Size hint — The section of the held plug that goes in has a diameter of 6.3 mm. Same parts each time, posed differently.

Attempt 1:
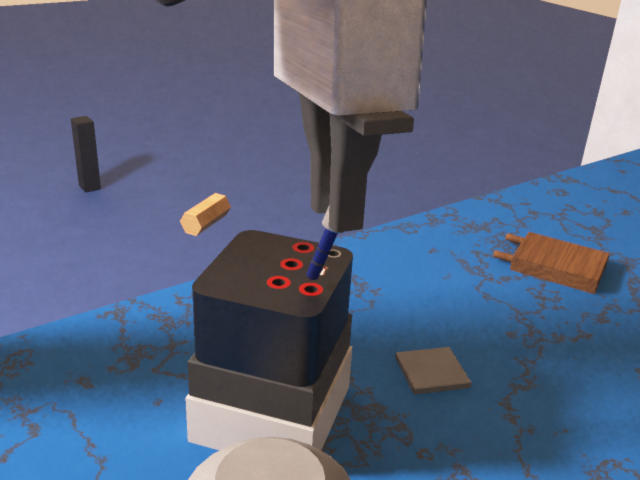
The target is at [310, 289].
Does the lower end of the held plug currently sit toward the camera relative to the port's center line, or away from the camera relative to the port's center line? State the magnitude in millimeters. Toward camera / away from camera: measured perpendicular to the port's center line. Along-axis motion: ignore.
2 mm away
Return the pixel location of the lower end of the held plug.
[311, 277]
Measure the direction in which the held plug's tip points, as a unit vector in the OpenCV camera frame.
[-0.35, 0.81, 0.47]

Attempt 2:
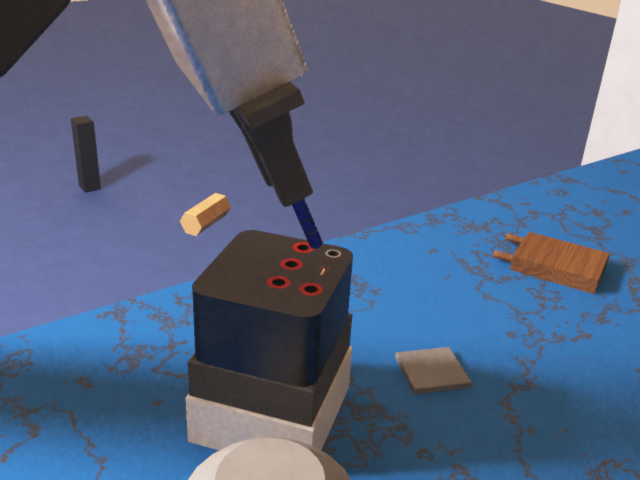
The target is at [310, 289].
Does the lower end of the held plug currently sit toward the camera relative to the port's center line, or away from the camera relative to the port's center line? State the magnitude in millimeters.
4 mm toward
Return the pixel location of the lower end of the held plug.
[317, 245]
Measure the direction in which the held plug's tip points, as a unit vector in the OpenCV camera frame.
[0.32, 0.75, 0.58]

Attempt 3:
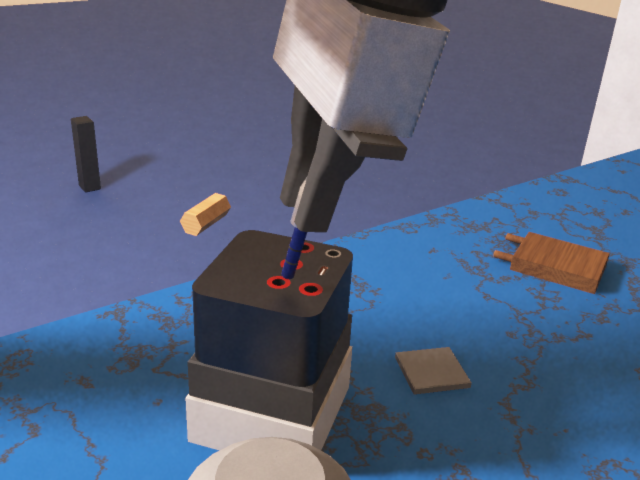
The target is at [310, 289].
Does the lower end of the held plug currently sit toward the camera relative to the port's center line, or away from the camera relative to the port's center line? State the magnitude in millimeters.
0 mm
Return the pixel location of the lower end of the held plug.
[287, 276]
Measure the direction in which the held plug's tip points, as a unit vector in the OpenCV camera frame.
[-0.27, 0.83, 0.49]

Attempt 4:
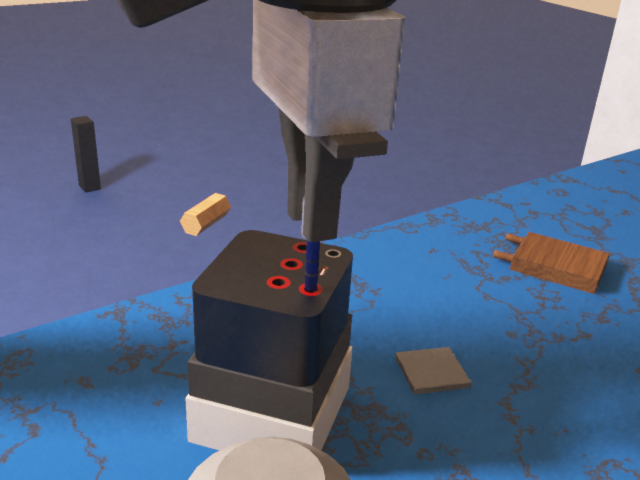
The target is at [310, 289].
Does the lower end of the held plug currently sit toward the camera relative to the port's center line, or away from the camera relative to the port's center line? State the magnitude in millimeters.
0 mm
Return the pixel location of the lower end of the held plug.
[310, 288]
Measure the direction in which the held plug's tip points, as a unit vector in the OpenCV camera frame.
[-0.05, 0.87, 0.49]

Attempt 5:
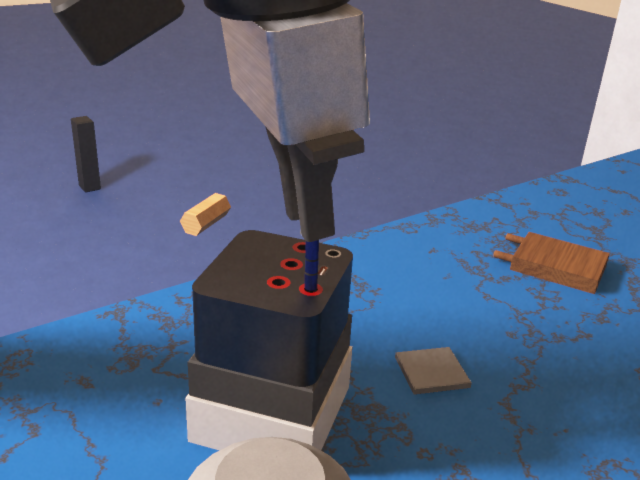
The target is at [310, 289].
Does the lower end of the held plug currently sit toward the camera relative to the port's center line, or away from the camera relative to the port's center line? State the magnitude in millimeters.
0 mm
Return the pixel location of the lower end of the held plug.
[310, 288]
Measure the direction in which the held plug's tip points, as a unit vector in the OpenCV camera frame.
[-0.04, 0.89, 0.46]

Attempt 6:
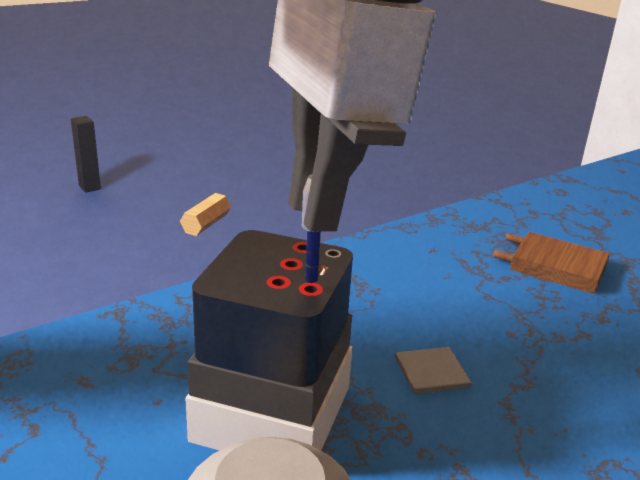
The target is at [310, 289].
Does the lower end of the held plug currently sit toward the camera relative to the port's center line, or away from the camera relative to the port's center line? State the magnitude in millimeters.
0 mm
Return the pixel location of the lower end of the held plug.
[311, 280]
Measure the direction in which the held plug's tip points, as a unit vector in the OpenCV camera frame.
[-0.05, 0.87, 0.50]

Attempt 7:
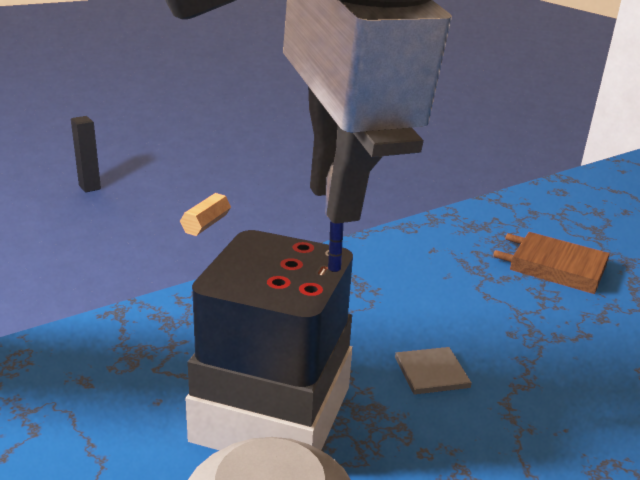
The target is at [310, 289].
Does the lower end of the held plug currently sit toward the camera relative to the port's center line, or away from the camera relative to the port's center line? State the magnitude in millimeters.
4 mm away
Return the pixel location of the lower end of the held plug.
[334, 269]
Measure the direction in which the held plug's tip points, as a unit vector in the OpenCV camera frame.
[-0.04, 0.88, 0.46]
